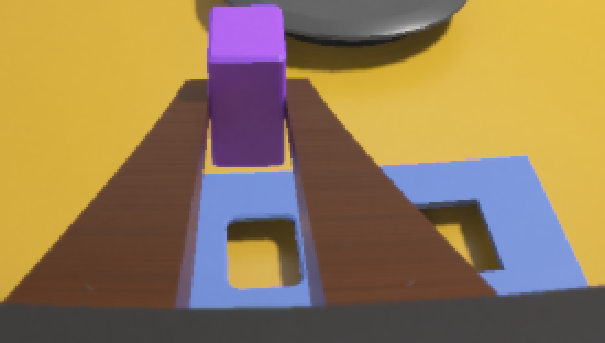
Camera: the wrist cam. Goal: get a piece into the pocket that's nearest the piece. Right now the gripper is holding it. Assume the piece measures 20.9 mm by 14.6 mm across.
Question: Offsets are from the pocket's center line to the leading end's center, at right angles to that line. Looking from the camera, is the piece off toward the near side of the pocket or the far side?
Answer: Near side

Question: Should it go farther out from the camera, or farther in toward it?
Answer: Farther out from the camera, 3 mm.
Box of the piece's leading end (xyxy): [216, 110, 280, 167]
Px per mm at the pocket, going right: 4.1
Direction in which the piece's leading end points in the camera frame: [0.01, 0.86, 0.51]
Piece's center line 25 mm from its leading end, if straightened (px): x=246, y=36
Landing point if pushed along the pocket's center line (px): x=249, y=258
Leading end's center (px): x=247, y=137

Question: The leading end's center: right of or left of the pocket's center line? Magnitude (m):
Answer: Left, 0.003 m

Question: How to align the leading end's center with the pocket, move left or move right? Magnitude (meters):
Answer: Right, 0.003 m
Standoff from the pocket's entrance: 0.037 m
